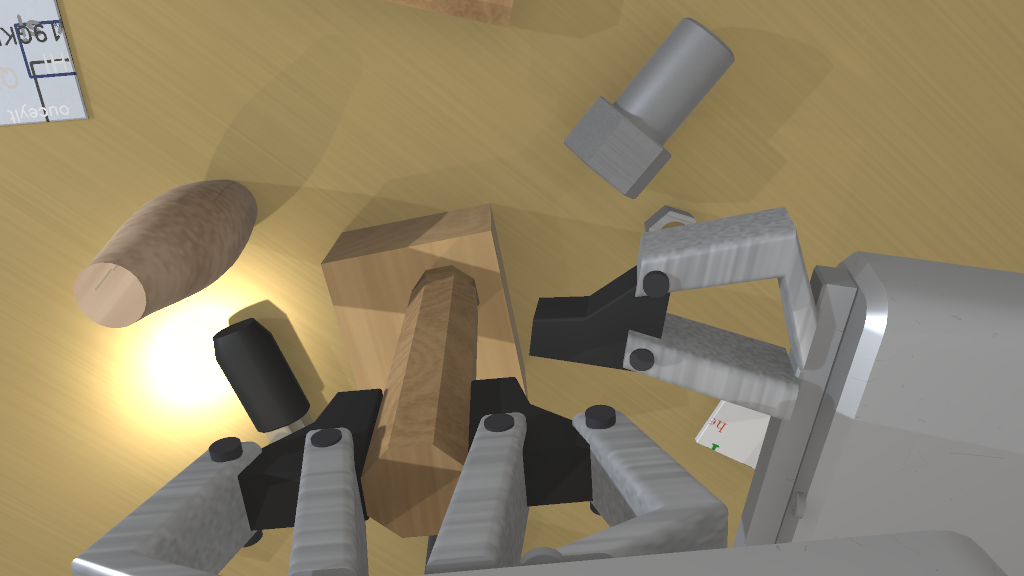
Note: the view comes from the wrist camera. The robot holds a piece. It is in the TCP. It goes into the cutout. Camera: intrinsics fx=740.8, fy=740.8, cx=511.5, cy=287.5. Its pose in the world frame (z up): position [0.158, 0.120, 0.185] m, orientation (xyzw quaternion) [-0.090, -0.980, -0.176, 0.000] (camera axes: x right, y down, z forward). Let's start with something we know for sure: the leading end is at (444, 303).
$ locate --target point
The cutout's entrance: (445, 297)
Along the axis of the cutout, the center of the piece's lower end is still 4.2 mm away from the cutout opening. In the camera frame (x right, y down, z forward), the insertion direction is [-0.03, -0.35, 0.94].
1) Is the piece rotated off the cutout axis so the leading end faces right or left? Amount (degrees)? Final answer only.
0°

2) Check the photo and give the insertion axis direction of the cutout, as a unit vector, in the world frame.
[0.00, 0.00, -1.00]

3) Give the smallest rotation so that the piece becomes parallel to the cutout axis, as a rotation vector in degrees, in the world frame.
[0, 0, 0]

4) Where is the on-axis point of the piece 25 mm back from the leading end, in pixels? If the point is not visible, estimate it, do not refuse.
(438, 346)

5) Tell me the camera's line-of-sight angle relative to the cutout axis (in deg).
21

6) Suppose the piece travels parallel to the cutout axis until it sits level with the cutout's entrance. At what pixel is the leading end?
(445, 296)

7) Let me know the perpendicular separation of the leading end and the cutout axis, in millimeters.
0.1
